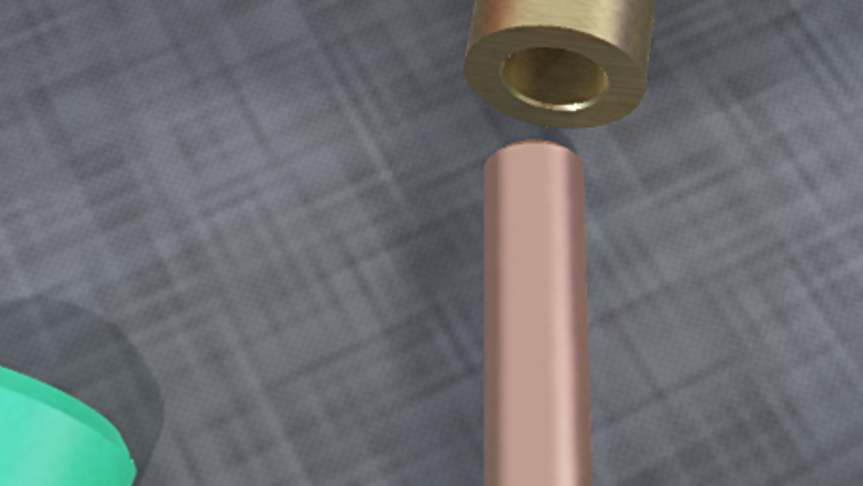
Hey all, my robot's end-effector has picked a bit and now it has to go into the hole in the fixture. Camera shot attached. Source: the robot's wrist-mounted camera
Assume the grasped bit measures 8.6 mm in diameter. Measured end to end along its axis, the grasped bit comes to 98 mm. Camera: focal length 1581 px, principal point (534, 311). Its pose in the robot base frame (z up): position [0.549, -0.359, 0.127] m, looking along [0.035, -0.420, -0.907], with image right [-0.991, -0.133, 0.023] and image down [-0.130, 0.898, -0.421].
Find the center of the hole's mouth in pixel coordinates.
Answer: (553, 79)
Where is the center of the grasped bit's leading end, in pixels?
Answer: (533, 160)
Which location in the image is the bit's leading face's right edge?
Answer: (572, 161)
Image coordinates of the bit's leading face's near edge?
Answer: (536, 139)
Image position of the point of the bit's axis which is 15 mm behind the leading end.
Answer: (535, 317)
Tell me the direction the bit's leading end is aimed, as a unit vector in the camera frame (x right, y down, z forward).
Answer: [-0.01, -0.91, 0.42]
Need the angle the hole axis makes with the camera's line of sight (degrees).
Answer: 57
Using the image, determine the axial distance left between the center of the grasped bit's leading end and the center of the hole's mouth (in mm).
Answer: 7.9
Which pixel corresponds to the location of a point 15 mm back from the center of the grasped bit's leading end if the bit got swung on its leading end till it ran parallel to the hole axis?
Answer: (509, 316)
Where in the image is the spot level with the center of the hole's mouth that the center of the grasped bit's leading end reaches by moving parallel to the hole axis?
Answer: (545, 84)
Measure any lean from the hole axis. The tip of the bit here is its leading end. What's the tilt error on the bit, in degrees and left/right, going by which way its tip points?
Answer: 8° left
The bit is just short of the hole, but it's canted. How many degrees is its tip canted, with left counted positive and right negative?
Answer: +8°
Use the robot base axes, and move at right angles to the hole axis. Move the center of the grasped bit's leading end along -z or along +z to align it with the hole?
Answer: +z
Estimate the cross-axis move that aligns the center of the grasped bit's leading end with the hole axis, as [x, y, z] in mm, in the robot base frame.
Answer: [-0.7, 0.0, 0.9]
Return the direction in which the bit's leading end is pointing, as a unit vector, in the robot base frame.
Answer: [0.15, -0.99, 0.00]
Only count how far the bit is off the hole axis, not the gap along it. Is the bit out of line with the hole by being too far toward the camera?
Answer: No
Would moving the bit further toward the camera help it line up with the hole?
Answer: Yes
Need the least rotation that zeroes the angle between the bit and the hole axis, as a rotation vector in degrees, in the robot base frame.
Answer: [0, 0, -8]
